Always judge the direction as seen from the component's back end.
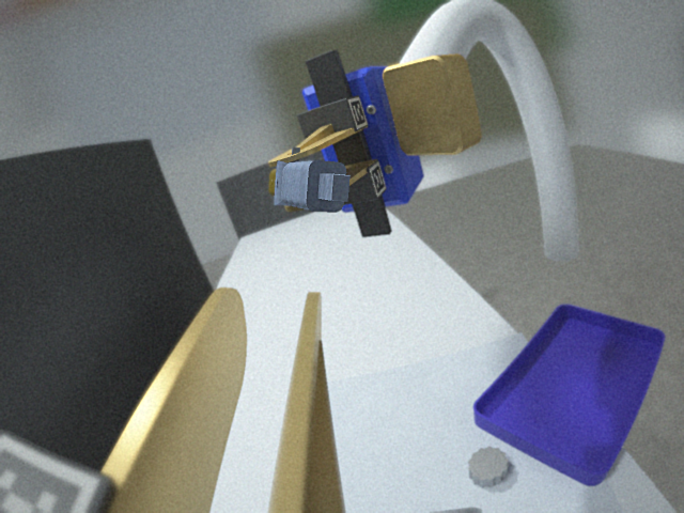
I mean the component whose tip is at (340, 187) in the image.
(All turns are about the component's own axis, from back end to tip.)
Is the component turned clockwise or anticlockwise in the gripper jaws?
Anticlockwise
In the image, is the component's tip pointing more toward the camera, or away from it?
Toward
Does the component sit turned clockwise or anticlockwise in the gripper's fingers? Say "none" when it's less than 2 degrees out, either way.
Anticlockwise
